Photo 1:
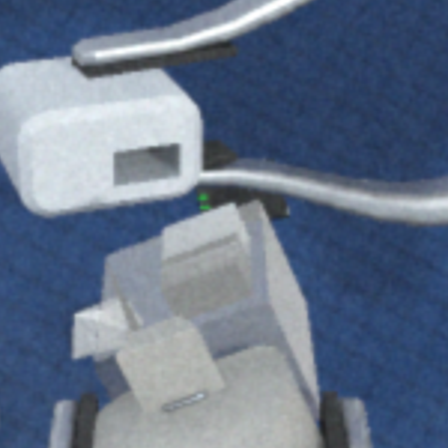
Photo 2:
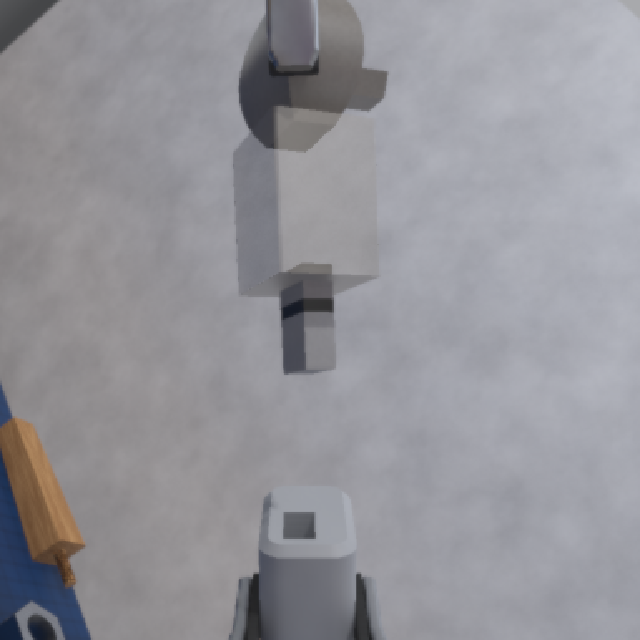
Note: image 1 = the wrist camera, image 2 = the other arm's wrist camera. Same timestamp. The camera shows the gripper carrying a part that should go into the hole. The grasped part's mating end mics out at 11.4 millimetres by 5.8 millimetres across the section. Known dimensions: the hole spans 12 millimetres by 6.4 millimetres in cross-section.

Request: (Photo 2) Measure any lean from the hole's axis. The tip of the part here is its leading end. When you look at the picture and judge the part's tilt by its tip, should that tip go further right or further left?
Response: The tip should go further left.
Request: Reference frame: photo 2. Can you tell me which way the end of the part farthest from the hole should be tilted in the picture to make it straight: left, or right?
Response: Right
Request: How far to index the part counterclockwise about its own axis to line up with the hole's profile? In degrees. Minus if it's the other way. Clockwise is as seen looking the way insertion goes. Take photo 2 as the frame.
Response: -22
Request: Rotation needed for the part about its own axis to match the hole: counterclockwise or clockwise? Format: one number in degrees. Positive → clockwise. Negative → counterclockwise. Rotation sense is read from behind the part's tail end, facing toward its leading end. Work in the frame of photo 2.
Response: 22
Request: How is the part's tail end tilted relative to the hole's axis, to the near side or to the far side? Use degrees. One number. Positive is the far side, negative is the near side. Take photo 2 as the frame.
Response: 18
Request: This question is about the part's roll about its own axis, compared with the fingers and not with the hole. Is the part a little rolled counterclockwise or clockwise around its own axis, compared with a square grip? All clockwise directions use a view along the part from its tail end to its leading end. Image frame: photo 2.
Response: counterclockwise
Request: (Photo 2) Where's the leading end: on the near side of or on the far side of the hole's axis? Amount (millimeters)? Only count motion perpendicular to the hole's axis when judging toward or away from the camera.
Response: far side, 0.1 mm
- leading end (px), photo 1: (205, 230)
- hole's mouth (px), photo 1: (147, 164)
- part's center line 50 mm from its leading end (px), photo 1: (209, 429)
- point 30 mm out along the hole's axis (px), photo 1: (203, 237)
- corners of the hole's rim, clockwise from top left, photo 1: (112, 152), (180, 142), (180, 176), (114, 186)
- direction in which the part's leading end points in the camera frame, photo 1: [-0.01, -0.47, 0.88]
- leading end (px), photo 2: (308, 371)
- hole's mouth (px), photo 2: (299, 524)
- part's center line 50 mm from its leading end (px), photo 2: (298, 92)
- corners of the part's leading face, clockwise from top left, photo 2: (284, 374), (306, 369), (334, 369), (311, 374)
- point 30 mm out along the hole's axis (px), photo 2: (298, 378)
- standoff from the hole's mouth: 31.3 mm
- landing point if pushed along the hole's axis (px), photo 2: (308, 524)
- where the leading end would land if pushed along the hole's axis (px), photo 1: (146, 154)
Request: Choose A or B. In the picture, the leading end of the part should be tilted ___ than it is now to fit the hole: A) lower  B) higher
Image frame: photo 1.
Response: A
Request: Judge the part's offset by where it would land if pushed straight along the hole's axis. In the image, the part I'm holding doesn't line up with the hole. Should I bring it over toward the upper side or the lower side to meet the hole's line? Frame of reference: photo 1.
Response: lower
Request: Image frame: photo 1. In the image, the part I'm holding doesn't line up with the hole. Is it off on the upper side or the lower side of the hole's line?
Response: upper
